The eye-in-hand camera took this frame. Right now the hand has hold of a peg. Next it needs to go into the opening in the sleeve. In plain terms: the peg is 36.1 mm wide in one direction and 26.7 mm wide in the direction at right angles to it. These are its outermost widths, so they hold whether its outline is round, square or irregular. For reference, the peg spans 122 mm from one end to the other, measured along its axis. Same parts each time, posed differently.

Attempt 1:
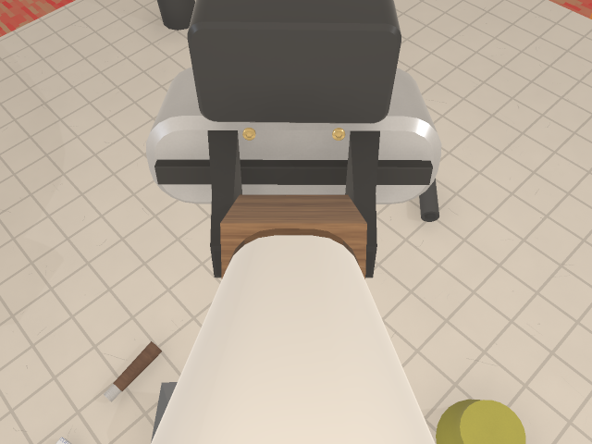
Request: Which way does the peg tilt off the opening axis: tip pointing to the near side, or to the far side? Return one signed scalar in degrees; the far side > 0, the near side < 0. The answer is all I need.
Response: 0

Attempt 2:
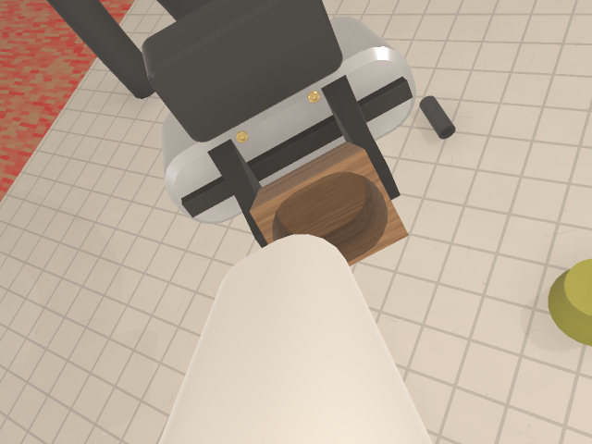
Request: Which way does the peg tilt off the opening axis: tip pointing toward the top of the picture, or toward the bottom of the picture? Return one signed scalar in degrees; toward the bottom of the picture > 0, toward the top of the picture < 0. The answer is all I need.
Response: 1

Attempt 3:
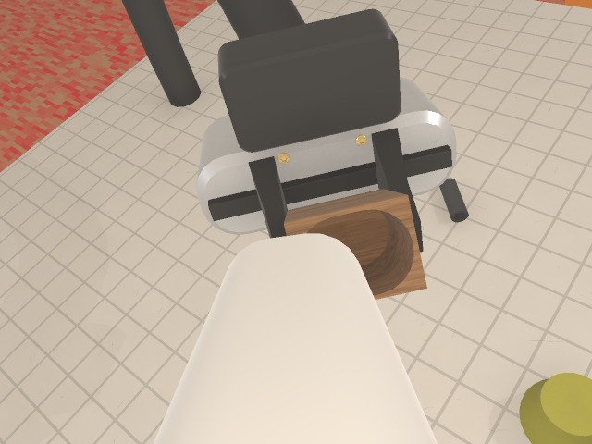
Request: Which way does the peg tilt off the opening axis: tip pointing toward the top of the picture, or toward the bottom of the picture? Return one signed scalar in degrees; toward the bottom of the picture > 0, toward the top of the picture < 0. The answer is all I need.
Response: -6

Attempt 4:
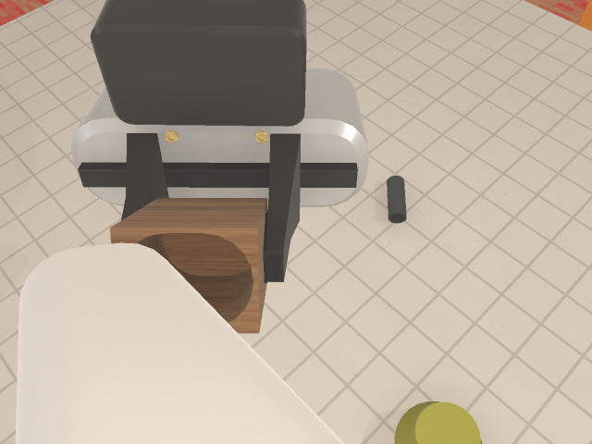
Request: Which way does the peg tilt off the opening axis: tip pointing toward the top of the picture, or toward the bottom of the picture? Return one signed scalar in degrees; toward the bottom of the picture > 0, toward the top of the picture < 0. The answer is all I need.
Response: 0

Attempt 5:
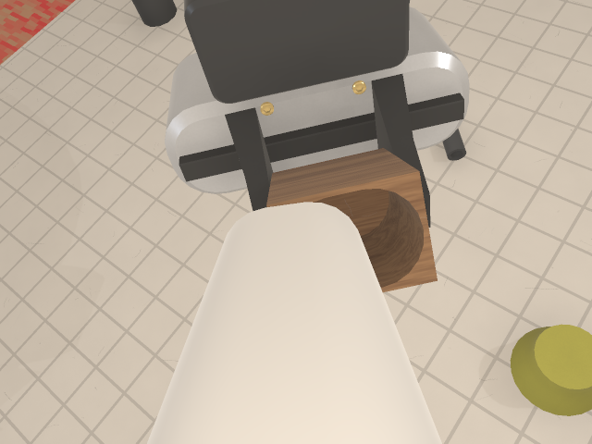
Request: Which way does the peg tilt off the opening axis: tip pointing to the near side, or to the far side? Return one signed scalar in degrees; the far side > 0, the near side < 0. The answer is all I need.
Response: -2

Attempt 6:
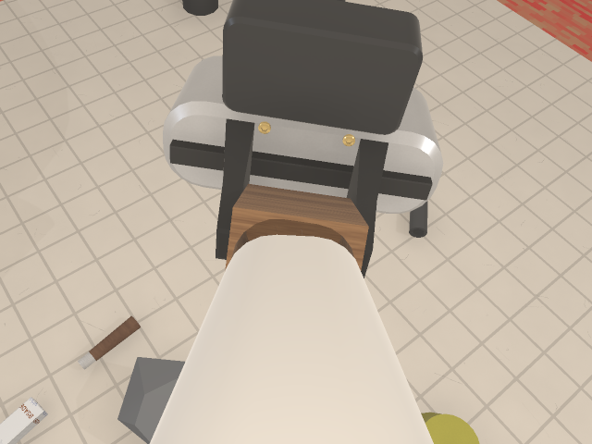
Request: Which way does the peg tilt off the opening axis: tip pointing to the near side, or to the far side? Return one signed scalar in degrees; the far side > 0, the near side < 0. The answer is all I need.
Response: 0

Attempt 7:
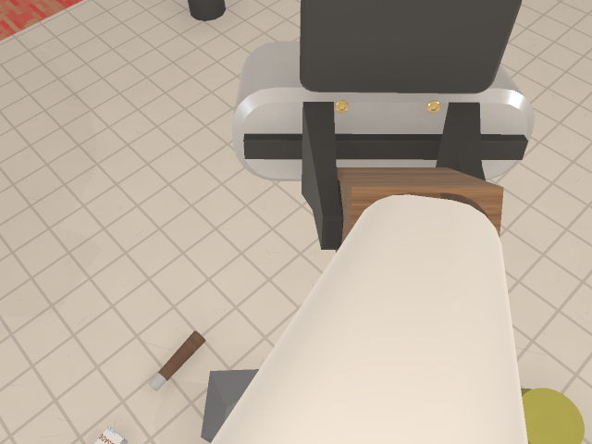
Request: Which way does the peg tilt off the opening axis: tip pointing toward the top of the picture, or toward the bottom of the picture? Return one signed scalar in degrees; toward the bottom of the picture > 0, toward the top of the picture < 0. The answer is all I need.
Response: -7

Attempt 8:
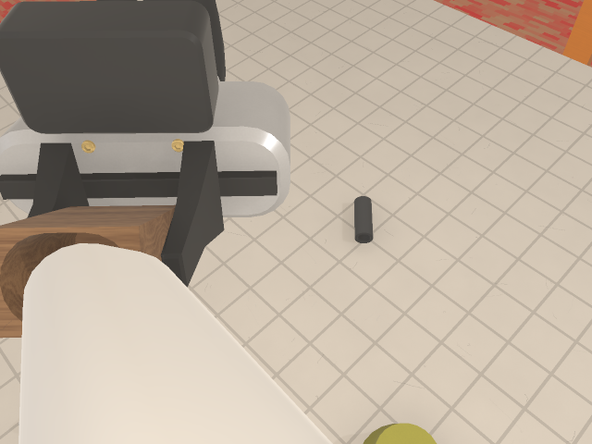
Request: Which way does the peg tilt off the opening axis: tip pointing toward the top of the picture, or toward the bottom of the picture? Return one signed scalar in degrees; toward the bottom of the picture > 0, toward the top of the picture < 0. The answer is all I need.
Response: -3
